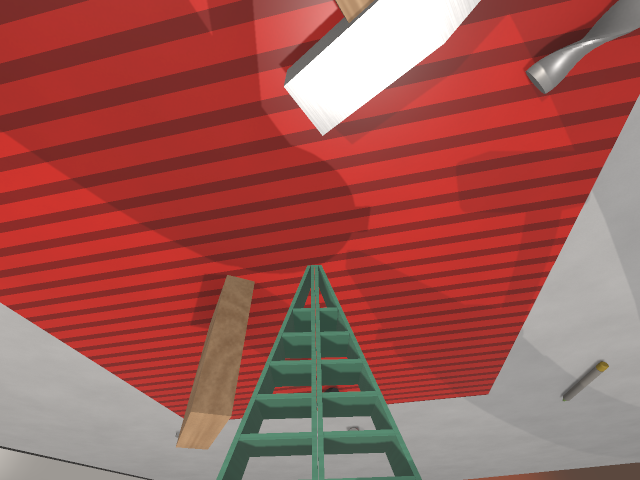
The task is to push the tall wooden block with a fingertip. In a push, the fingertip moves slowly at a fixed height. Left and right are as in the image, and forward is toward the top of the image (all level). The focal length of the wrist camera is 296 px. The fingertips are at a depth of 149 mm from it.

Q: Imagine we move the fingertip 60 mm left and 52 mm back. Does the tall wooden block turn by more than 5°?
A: Yes

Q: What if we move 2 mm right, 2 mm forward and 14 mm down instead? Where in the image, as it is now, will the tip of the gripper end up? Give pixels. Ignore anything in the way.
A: (317, 253)

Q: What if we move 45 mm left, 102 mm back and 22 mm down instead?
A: (258, 340)

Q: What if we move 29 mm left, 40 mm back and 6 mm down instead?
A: (267, 313)

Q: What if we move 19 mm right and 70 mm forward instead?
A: (368, 140)

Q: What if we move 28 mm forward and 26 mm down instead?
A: (313, 200)
